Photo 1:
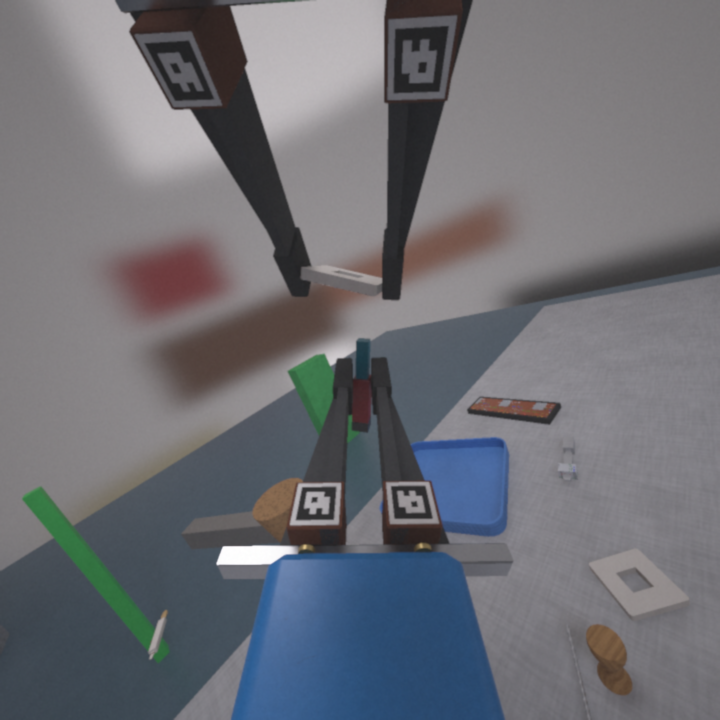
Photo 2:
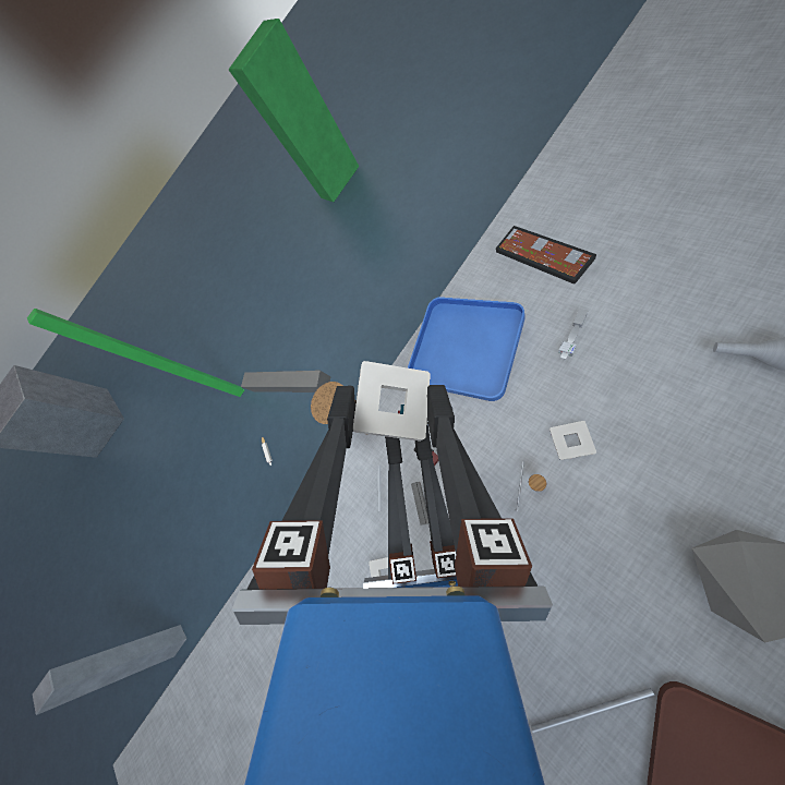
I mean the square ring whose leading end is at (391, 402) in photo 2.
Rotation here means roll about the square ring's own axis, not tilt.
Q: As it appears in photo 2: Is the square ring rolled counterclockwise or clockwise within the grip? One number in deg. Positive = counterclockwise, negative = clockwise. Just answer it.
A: -6
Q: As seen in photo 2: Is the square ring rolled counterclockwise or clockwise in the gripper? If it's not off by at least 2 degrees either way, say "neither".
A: Clockwise
